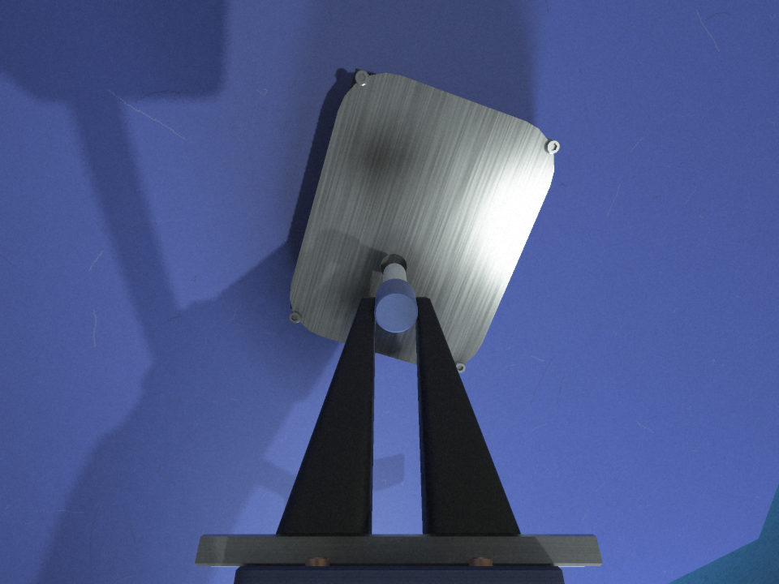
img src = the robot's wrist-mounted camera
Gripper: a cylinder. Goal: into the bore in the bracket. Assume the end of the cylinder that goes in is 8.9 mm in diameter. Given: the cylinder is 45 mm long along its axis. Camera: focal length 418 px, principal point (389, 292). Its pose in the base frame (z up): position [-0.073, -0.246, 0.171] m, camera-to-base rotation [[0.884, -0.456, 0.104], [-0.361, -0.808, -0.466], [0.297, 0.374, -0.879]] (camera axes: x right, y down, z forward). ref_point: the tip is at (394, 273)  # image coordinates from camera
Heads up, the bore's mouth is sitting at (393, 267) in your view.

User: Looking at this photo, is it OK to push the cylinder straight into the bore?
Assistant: Yes. It's lined up and straight, so guide it straight in.
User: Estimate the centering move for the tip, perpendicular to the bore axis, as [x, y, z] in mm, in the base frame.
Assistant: [-0.3, -0.1, -0.1]
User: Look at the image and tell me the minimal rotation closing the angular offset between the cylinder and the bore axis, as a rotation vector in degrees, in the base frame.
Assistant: [0, 0, 0]
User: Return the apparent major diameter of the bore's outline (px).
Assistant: 27
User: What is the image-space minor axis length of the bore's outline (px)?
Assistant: 26
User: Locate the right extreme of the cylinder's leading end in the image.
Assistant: (403, 273)
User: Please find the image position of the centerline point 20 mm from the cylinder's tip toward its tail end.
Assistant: (395, 288)
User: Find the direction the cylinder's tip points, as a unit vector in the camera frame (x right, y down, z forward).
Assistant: [0.00, -0.30, 0.96]
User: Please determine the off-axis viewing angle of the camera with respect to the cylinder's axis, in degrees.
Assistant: 14.7
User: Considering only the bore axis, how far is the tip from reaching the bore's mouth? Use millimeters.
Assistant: Unclear from nearly end-on: about 0 to 19 mm. A look from the side would help.
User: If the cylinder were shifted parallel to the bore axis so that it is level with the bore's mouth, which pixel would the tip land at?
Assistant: (394, 266)
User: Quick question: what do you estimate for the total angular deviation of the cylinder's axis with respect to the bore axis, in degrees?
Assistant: 0.0
